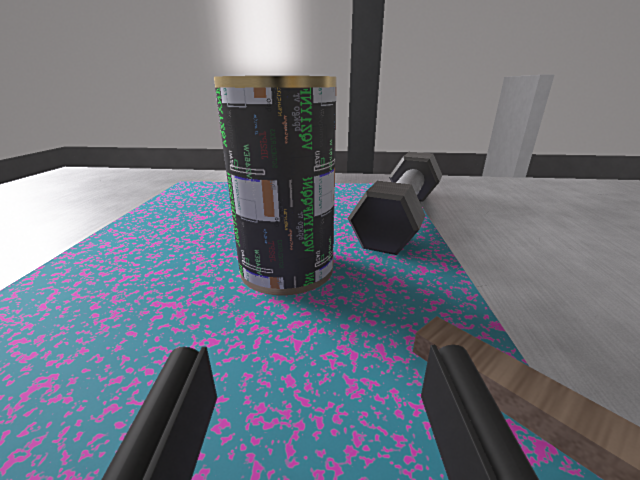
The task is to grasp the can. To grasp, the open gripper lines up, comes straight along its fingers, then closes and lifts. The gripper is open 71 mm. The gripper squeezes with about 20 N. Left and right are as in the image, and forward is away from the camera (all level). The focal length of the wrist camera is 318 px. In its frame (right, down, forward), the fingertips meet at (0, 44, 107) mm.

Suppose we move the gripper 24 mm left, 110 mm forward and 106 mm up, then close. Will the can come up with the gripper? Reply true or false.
false
